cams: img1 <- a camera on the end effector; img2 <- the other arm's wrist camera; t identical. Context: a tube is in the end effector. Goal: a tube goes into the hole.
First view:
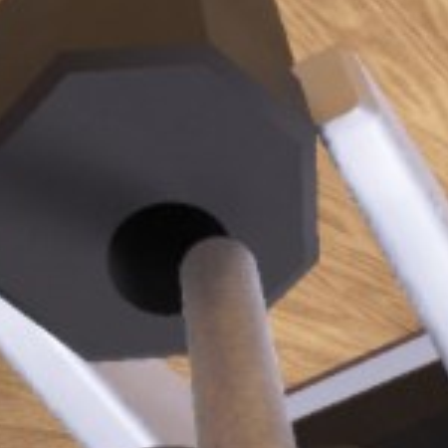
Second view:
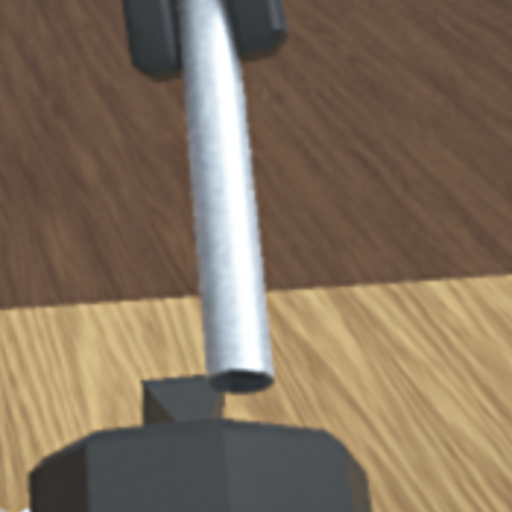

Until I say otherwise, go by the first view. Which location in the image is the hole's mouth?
(170, 259)
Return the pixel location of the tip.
(218, 273)
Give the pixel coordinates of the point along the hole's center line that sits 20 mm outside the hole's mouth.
(179, 360)
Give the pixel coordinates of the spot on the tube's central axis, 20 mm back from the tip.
(231, 355)
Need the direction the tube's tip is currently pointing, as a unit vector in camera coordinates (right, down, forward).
[0.00, -0.29, 0.96]
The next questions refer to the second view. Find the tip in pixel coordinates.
(240, 381)
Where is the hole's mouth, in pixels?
(202, 444)
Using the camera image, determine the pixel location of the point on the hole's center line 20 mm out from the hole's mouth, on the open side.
(185, 262)
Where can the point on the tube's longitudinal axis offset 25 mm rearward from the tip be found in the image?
(221, 178)
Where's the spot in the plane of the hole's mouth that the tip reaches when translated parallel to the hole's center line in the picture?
(247, 444)
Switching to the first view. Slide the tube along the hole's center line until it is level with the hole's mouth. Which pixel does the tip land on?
(214, 243)
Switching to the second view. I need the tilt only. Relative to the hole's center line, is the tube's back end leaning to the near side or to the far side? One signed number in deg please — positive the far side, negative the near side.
7
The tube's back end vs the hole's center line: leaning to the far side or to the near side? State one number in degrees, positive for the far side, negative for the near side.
7
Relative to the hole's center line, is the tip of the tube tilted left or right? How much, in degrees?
1° left
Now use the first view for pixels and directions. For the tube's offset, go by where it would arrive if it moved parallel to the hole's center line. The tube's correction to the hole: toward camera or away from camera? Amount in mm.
Away from camera, 1.2 mm.
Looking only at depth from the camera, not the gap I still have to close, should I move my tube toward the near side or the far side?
Toward the far side.
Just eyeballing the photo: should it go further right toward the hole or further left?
It should go further left.
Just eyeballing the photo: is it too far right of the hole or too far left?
It's too far right.
